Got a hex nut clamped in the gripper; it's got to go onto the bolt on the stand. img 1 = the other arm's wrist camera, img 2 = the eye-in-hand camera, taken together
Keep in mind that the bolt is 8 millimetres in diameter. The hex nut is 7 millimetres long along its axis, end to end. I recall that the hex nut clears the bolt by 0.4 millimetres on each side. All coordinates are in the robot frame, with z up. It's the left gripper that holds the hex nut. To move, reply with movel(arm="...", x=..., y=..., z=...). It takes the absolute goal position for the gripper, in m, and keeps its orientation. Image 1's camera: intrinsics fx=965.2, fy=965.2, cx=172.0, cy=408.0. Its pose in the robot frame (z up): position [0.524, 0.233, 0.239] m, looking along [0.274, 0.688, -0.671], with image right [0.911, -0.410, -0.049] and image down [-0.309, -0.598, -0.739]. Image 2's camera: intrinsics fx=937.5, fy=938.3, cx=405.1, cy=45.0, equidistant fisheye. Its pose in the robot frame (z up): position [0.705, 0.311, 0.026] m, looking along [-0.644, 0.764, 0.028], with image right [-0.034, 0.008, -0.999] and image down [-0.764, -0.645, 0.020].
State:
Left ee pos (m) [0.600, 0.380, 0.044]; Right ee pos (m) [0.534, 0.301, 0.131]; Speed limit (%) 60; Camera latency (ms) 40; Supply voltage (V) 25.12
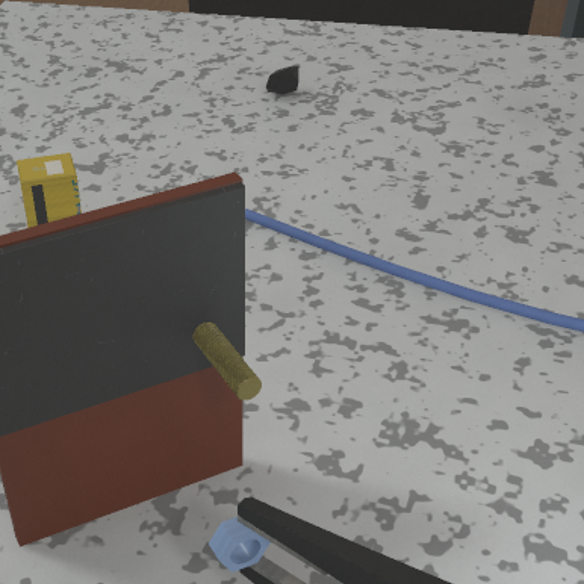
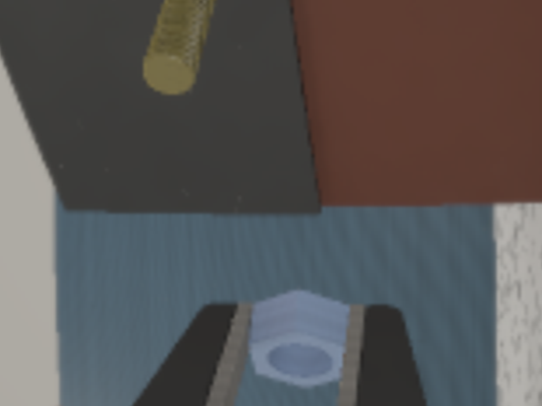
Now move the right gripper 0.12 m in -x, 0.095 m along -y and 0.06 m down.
movel(arm="right", x=0.414, y=0.206, z=0.071)
